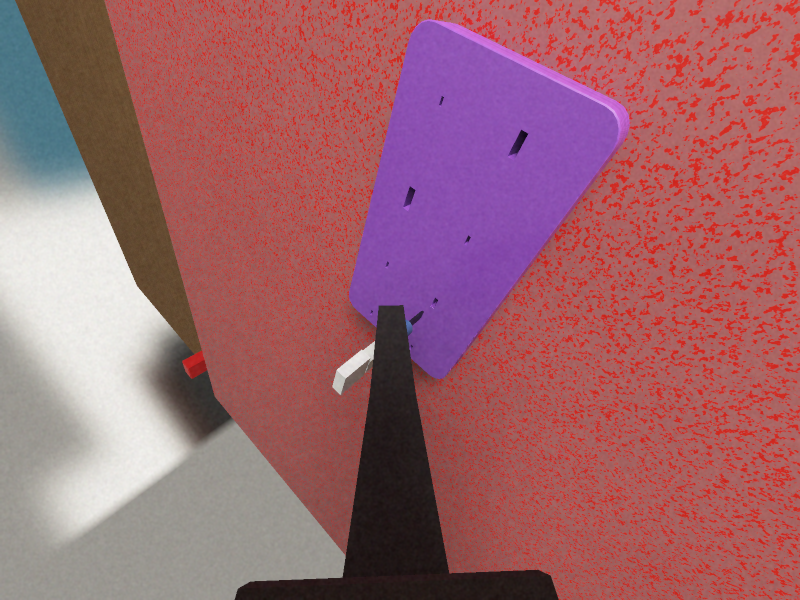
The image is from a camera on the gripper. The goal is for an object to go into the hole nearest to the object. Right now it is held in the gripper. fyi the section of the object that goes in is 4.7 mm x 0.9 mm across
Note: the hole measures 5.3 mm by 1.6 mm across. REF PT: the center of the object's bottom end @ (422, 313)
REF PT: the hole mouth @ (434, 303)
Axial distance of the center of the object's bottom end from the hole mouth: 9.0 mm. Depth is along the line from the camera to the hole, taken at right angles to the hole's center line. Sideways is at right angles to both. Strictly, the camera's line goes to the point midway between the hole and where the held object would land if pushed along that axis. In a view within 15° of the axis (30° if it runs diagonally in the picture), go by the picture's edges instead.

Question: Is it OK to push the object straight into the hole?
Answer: Yes. It's lined up and straight, so guide it straight in.
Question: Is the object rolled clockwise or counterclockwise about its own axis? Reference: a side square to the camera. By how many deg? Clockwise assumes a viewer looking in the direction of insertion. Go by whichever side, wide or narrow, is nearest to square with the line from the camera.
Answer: Hard to tell from this view: probably between 5.0 degrees clockwise and 25.0 degrees counterclockwise. I'd look again from closer, or from another side.
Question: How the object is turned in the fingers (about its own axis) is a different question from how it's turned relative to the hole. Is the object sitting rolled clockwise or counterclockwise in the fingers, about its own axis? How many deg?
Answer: Unclear from this view: probably between 38.0 degrees clockwise and 8.0 degrees clockwise. I'd look again from closer, or from another side.
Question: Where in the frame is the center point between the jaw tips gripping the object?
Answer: (391, 331)
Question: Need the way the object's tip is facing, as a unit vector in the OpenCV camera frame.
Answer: [0.62, -0.45, 0.64]
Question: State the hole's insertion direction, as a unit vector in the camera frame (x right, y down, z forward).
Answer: [0.62, -0.45, 0.64]
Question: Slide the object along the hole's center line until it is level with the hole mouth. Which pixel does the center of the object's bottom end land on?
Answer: (434, 303)
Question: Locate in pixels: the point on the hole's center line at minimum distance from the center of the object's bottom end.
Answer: (421, 313)
